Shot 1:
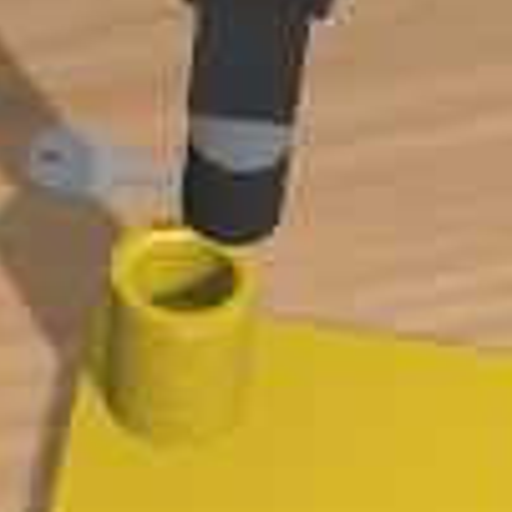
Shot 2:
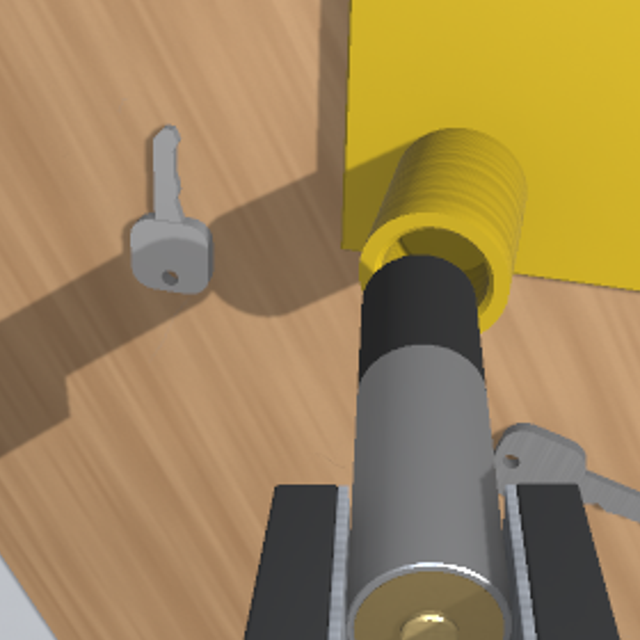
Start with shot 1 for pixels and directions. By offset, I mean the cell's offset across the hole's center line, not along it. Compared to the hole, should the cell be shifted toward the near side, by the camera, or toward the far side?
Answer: Toward the far side, 0.7 mm.
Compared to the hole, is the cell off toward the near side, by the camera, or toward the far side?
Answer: Toward the near side, 0.7 mm.
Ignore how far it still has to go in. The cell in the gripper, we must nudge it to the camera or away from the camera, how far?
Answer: Away from the camera, 0.7 mm.
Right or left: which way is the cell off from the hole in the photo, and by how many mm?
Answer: Right, 7.6 mm
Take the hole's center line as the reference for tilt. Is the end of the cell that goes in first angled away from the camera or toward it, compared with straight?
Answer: away
